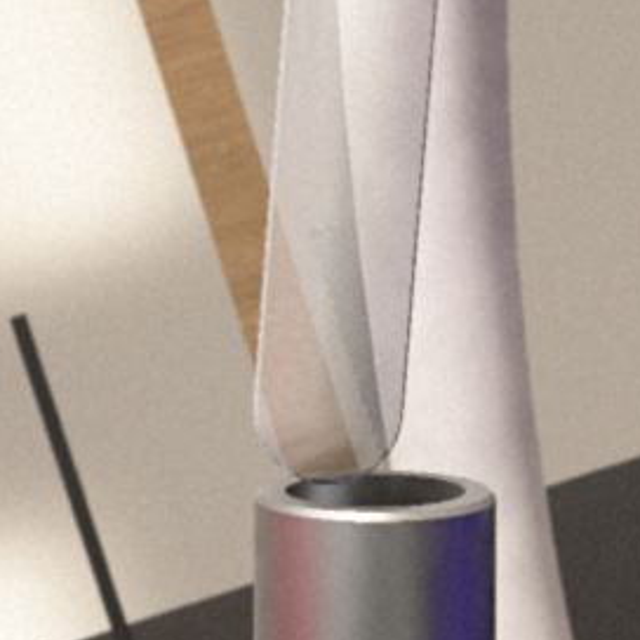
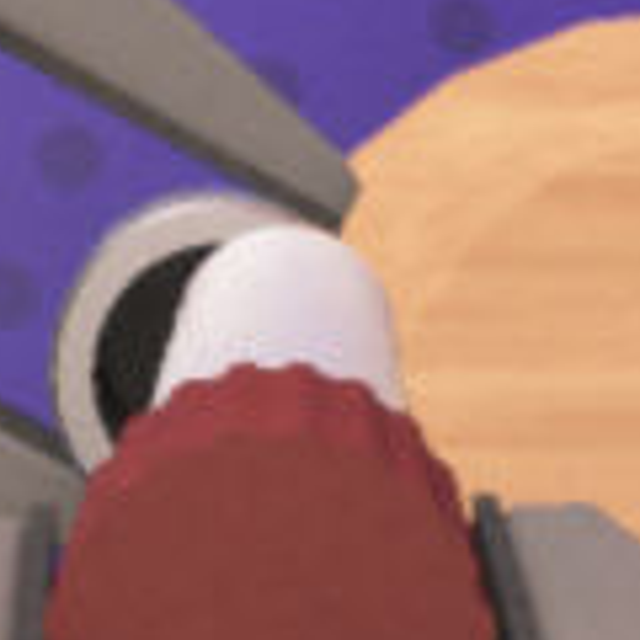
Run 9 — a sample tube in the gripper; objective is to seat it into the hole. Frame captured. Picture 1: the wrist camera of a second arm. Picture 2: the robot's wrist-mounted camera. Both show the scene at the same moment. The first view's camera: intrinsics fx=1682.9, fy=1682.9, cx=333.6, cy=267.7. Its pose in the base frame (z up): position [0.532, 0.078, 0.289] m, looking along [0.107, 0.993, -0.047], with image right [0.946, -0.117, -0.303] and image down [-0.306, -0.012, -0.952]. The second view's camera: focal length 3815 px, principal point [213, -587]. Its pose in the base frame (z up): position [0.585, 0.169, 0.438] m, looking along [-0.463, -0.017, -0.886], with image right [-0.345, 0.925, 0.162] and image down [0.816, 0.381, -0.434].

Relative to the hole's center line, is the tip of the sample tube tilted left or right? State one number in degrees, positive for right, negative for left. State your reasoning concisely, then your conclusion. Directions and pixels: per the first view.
Tip at [322, 482]
20 mm back along its center line: [348, 167]
If it were straight, that would be at [322, 166]
The difference has a component of 25.3 px right
At about 15.91 px/mm, that's 25.3 / 15.91 = 1.6 mm
Its rear end leans asin(1.6 / 20) = 5° that way, so its tip points left
Final answer: -5
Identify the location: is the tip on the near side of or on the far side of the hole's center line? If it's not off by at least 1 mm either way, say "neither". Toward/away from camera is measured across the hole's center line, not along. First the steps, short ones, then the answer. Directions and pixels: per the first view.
Tip at [322, 482], hole at [375, 489]
Gap along the axis ≈ 0.2 mm
Pushed straight in, it lands at [322, 485]
Its miss has a component of 4.6 px to the far side
Scale that way ≈ 2.93 px/mm
Offset = 4.6 / 2.93 = 1.6 mm
Final answer: Far side
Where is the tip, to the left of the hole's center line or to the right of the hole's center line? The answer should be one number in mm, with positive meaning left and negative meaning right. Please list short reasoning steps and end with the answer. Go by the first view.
Tip at [322, 482], hole at [375, 489]
Gap along the axis ≈ 0.2 mm
Pushed straight in, it lands at [322, 485]
Its miss has a component of 52.2 px left
Scale that way ≈ 15.87 px/mm
Offset = 52.2 / 15.87 = 3.3 mm
Final answer: 3.3
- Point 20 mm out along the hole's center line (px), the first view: [375, 169]
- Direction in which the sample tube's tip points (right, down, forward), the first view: [-0.08, 1.00, 0.05]
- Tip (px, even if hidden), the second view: [286, 325]
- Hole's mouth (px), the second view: [219, 373]
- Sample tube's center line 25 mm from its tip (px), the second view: [282, 405]
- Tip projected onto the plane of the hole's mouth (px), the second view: [286, 324]
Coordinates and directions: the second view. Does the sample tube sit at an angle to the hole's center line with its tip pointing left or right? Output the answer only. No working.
Right
